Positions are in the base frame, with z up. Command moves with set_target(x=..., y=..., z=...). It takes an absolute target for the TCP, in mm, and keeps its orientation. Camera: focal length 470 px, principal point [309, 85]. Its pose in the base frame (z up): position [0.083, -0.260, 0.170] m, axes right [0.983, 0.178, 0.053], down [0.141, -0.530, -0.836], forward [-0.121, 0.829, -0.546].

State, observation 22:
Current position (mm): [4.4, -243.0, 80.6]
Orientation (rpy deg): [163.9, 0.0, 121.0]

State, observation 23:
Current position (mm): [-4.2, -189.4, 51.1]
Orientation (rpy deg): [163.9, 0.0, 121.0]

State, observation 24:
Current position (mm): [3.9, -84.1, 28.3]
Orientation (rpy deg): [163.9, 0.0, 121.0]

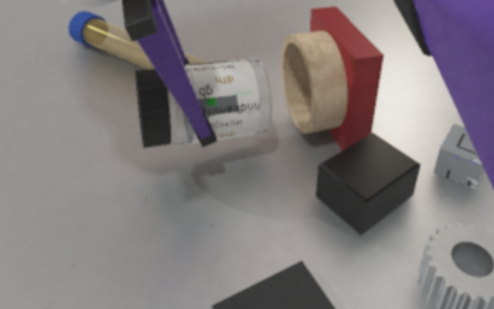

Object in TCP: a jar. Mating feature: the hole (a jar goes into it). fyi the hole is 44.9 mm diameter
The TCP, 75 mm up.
set_target(x=3.9, y=-84.1, z=103.3)
